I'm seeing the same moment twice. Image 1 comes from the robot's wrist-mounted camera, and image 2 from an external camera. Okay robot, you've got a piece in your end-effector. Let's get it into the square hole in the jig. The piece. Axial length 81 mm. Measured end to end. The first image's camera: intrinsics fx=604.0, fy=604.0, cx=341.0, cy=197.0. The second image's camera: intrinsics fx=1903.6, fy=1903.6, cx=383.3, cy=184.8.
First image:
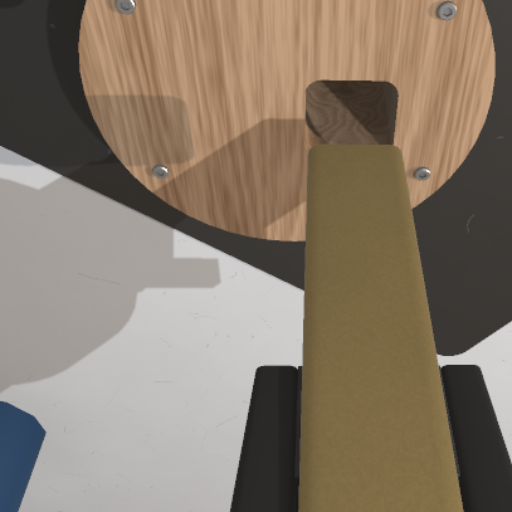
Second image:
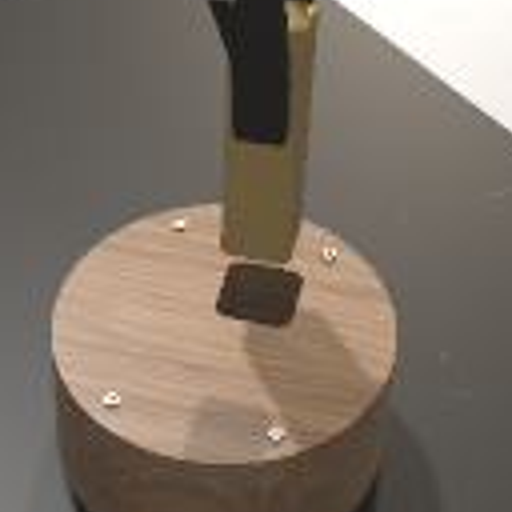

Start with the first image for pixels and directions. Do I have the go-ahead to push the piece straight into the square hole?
Yes. It's lined up and straight, so slide it straight in.
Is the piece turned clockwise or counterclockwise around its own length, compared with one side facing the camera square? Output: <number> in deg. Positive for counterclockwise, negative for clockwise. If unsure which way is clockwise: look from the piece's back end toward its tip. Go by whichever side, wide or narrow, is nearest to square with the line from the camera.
-5.5
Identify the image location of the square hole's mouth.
(350, 120)
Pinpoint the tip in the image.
(353, 178)
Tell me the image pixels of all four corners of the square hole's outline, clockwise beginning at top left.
(304, 79), (400, 81), (391, 157), (305, 156)
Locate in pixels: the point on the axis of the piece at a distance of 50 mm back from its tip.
(366, 373)
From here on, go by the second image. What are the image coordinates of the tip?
(261, 238)
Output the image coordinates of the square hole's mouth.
(259, 293)
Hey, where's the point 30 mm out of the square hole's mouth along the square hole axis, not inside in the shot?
(263, 222)
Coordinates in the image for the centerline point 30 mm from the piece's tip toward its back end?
(265, 162)
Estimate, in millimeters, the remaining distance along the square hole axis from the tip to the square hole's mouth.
23.7 mm
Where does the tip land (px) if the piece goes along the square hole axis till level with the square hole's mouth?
(258, 293)
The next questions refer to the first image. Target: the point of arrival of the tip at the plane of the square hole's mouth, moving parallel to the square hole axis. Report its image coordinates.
(349, 119)
